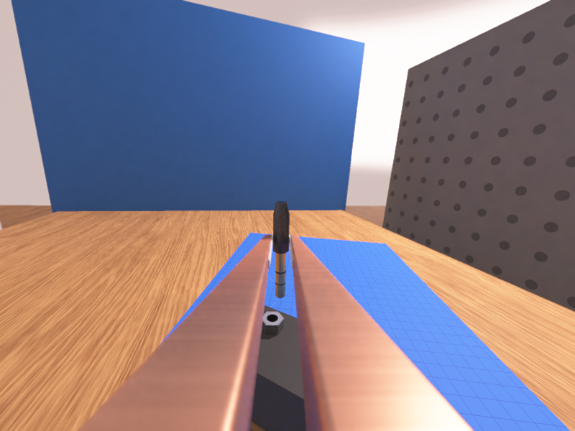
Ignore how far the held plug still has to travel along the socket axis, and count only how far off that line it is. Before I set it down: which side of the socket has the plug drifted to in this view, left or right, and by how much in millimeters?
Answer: Right, 4.2 millimeters

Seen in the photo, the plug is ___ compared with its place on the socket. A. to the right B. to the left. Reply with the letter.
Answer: A

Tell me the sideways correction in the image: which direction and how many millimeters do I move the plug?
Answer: Left, 4.2 mm

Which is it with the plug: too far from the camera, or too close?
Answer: Too far from the camera, 2.0 mm.

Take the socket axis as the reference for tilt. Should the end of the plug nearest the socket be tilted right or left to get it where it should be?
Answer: left

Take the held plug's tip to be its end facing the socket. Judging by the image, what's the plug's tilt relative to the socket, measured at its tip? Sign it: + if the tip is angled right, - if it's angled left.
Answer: 2°
